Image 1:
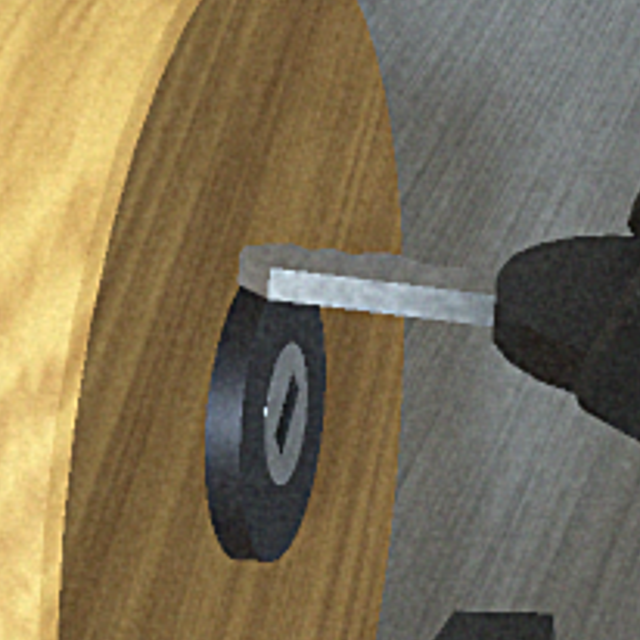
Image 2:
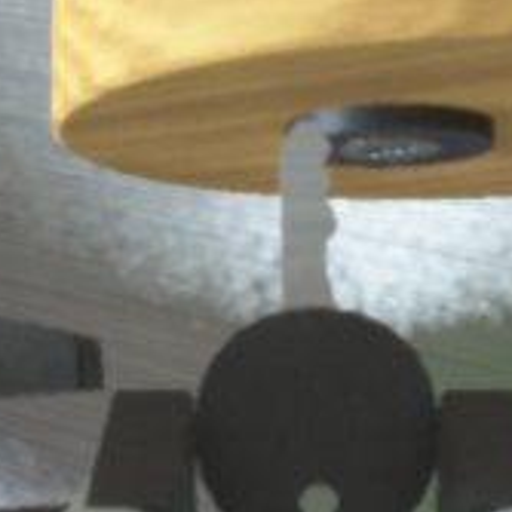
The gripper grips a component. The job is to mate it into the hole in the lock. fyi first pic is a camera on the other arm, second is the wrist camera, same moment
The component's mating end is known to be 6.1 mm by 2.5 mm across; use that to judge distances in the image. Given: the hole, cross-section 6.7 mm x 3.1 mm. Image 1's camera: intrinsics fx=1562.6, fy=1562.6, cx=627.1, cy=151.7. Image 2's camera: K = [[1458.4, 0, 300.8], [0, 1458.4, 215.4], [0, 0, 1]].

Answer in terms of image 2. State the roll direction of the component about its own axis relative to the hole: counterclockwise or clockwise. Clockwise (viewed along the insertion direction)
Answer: Clockwise
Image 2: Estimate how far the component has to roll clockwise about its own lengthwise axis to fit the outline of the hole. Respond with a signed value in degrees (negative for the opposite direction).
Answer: -31
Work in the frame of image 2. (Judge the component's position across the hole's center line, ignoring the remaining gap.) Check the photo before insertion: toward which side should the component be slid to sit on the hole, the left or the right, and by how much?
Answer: The right, 9.4 mm
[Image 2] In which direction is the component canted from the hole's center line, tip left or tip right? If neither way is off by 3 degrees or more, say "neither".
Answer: neither
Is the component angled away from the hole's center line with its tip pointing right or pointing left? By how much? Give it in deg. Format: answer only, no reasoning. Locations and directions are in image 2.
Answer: 1 degree left
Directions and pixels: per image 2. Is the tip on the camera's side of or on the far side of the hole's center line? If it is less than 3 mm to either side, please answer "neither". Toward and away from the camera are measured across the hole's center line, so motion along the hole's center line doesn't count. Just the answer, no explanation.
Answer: Camera's side
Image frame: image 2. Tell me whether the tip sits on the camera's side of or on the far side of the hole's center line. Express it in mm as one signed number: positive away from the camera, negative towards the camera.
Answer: -17.6
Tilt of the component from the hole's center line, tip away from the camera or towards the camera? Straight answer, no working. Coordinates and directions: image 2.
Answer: Towards
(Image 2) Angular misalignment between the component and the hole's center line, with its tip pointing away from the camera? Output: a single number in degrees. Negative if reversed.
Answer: -5
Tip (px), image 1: (242, 264)
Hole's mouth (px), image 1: (286, 413)
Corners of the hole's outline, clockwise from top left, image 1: (292, 370), (298, 391), (281, 456), (274, 436)
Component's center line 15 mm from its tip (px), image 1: (434, 288)
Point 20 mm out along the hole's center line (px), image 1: (516, 425)
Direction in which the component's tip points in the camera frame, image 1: [-0.99, -0.12, 0.03]
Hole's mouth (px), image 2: (389, 149)
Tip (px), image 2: (306, 122)
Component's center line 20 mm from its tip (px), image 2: (312, 309)
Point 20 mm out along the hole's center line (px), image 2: (393, 317)
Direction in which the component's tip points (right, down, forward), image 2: [-0.03, -1.00, 0.06]
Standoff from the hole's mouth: 0.3 mm
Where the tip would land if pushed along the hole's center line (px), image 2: (306, 119)
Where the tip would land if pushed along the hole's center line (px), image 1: (238, 264)
